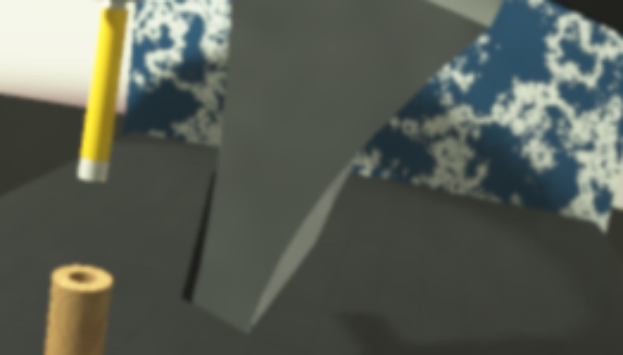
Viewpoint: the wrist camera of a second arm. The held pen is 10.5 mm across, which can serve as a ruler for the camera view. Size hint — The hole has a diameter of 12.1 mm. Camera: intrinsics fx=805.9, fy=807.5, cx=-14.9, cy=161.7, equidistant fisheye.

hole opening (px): [82, 277]
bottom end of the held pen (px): [92, 179]
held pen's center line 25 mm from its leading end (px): [101, 116]
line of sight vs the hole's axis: 67°
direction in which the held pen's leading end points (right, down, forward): [-0.10, 0.96, 0.27]
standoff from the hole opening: 38 mm
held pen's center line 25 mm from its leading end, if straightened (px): [97, 116]
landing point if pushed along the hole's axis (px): [82, 270]
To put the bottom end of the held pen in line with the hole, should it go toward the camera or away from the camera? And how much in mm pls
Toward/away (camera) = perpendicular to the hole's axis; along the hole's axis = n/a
Hard to tell from this view: probably between 14 mm toward and 4 mm toward. I'd look again from closer, or from another side.
